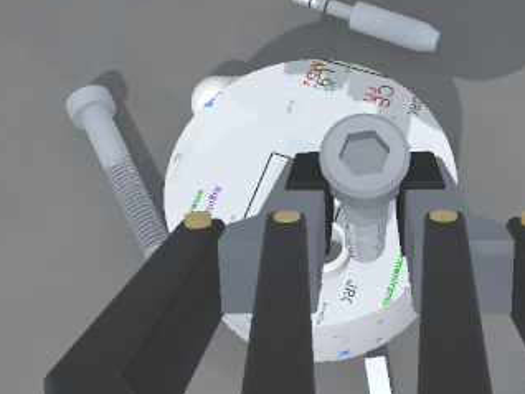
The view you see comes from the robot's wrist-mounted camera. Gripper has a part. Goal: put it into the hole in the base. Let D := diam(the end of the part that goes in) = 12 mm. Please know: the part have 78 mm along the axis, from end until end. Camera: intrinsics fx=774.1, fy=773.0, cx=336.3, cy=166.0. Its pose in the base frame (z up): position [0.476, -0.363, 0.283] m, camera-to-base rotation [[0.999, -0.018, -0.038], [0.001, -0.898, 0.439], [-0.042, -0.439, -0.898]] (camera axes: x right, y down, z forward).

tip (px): (365, 244)
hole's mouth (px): (322, 244)
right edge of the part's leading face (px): (384, 242)
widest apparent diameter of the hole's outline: 42 px
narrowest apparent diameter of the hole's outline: 39 px
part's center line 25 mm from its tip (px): (365, 222)
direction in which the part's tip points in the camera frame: [0.04, 0.33, 0.94]
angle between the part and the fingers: 35°
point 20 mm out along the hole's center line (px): (317, 220)
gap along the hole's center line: 7 mm
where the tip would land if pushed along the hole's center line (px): (365, 252)
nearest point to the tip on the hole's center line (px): (320, 237)
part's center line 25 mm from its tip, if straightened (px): (364, 212)
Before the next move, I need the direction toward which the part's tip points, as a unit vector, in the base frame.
[-0.01, 0.11, -0.99]
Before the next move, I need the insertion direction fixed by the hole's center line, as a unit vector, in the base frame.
[0.00, 0.00, -1.00]
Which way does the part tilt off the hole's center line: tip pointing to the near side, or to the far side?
far side
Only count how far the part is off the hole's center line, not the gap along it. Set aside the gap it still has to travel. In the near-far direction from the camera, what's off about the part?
It's too near the camera.
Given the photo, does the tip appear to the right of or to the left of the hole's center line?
right
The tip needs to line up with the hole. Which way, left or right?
left
